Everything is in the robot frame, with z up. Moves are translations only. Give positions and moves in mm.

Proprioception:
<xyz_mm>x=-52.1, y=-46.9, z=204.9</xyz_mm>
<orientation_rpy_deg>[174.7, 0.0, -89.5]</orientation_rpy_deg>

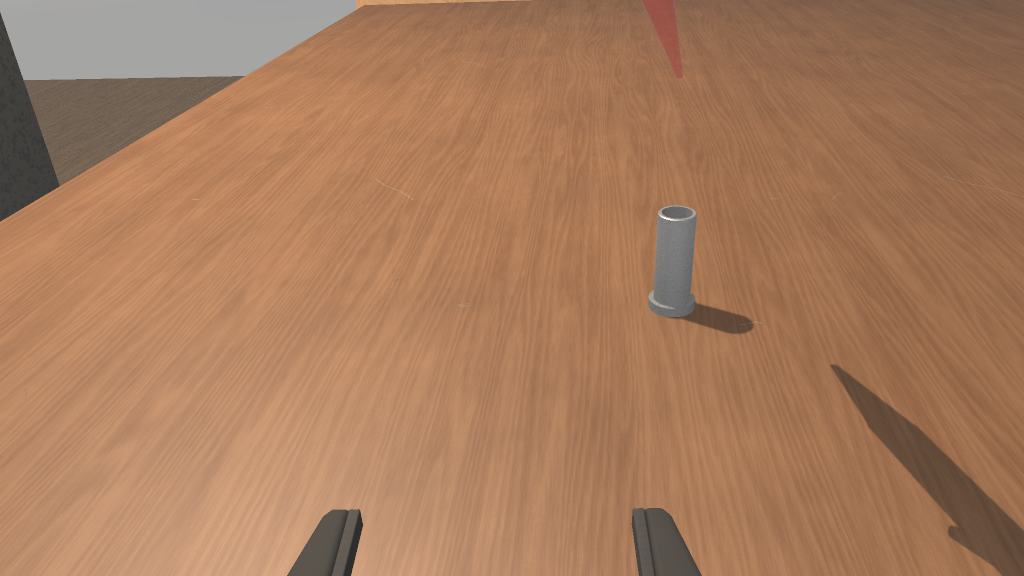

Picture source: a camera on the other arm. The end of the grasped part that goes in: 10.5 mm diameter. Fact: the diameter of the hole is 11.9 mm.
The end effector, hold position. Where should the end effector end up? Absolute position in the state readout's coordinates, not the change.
x=-52.1, y=-46.9, z=204.9
